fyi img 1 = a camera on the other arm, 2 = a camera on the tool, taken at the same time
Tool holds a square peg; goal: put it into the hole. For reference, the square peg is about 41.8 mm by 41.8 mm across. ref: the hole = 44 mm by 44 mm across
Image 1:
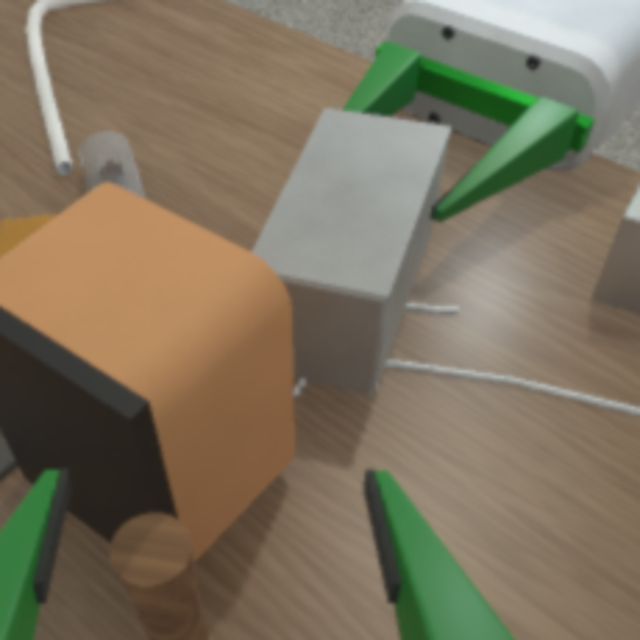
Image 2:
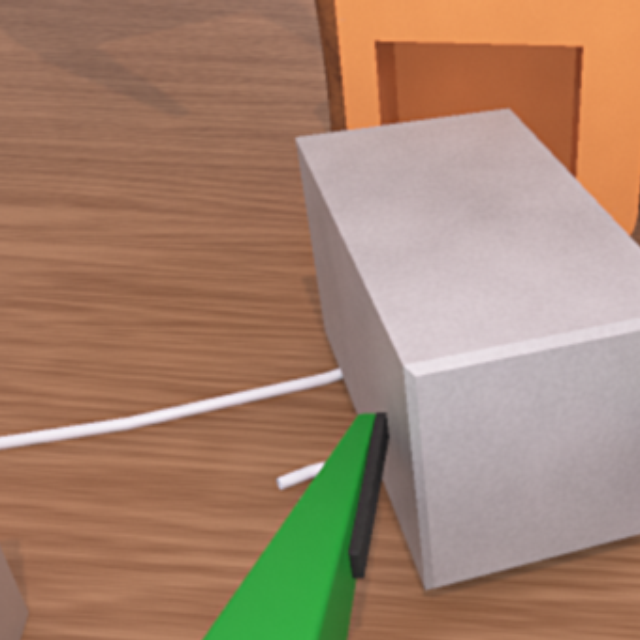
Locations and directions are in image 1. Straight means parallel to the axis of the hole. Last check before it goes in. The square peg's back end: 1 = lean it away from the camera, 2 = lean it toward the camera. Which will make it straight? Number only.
2
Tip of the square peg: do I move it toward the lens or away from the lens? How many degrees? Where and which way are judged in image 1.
Away from the lens, 11°
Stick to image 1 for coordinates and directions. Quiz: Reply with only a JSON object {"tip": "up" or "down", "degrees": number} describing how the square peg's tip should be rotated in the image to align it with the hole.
{"tip": "up", "degrees": 17}
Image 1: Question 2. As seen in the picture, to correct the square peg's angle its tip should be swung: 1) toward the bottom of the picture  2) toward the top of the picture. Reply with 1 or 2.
2
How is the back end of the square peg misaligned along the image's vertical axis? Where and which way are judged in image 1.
Tilted up
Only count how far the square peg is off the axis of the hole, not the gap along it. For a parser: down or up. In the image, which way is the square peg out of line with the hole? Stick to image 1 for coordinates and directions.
down
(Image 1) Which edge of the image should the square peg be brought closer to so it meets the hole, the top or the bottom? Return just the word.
top
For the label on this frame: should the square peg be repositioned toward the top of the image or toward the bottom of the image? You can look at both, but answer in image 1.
Top
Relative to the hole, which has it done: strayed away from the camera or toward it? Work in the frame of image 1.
toward
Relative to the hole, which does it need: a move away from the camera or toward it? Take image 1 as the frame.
away
